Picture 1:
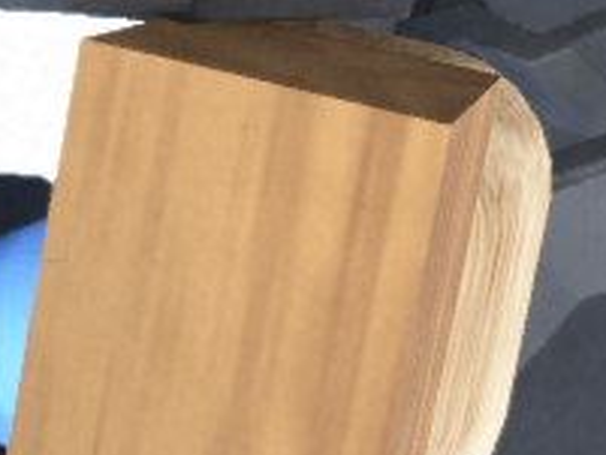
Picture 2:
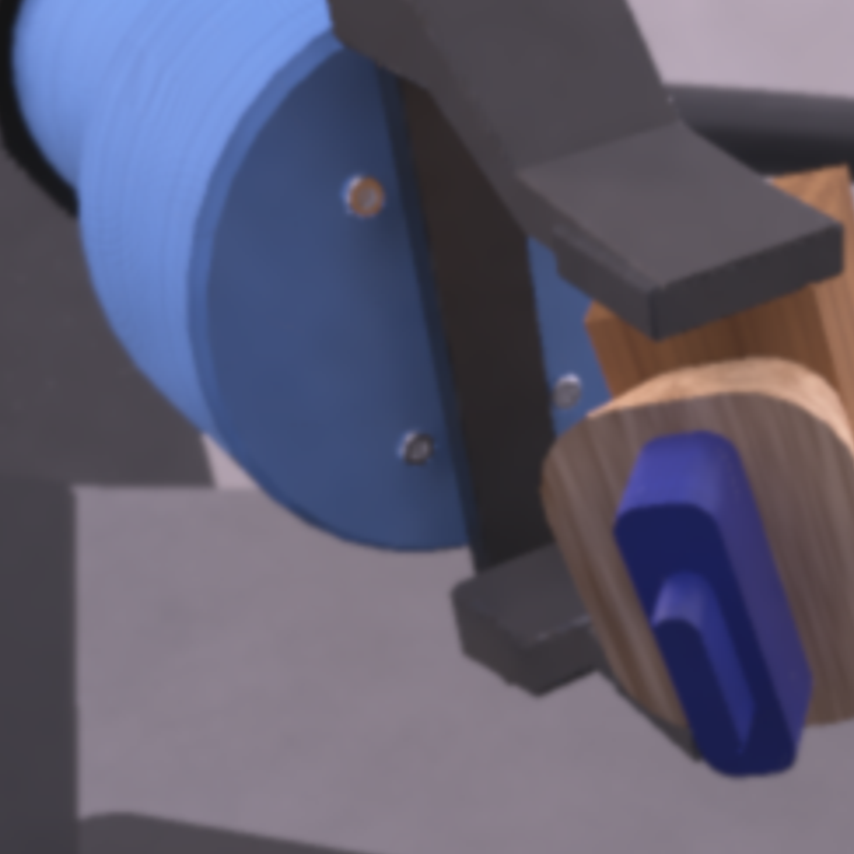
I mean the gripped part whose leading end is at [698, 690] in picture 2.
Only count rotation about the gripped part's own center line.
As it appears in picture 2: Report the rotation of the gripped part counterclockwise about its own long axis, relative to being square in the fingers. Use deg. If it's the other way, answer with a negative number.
+13

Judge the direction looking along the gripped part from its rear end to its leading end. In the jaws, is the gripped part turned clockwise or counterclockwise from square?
clockwise

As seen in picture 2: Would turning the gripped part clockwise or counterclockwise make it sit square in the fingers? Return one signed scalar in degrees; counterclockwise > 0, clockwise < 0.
-13

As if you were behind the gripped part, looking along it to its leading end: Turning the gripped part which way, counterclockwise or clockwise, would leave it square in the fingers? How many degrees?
13° counterclockwise
